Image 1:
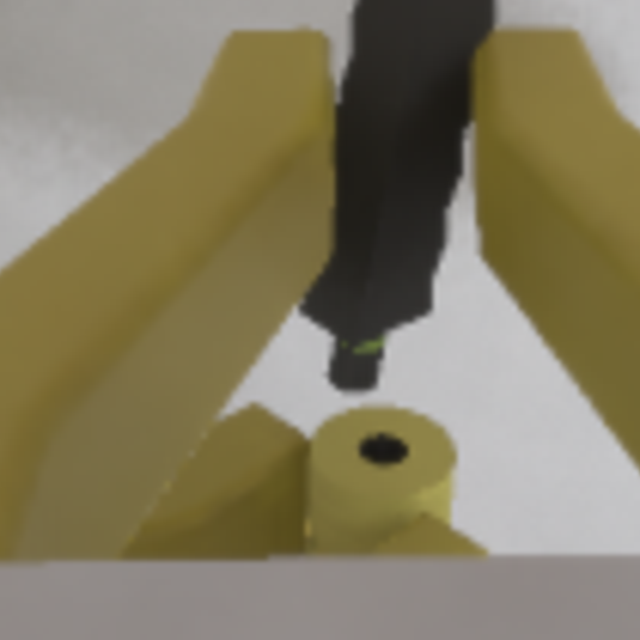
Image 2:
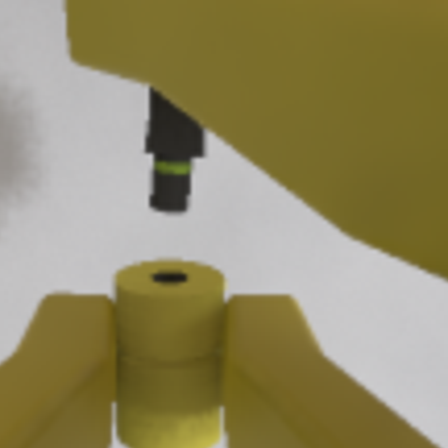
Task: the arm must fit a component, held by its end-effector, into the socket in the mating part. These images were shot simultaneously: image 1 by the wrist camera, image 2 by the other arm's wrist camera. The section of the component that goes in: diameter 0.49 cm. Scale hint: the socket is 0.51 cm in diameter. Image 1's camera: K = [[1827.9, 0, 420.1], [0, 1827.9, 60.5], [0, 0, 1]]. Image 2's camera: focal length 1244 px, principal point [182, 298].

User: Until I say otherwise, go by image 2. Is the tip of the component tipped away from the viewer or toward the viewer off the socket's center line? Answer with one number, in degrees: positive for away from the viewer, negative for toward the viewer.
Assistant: -5
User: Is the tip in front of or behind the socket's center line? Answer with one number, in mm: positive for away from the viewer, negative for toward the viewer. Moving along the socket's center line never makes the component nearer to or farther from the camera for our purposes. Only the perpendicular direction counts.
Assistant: -5.2
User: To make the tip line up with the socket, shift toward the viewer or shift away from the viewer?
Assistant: away
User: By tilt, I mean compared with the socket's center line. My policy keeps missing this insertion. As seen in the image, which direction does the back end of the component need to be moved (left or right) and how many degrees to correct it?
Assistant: Left, 4 degrees
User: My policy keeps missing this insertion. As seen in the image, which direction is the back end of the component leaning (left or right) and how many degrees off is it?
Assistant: Right, 4 degrees
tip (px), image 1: [352, 379]
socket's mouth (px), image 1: [383, 449]
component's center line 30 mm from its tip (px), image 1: [407, 101]
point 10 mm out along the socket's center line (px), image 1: [389, 366]
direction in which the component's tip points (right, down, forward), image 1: [-0.18, 0.89, 0.41]
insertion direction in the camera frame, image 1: [-0.07, 0.90, 0.43]
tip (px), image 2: [168, 209]
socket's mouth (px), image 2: [169, 277]
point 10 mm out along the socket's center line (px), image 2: [169, 204]
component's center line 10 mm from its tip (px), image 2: [175, 129]
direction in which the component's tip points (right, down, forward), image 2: [-0.08, 0.96, 0.27]
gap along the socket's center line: 10.9 mm
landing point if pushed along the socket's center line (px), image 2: [168, 291]
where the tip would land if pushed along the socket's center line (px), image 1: [346, 471]
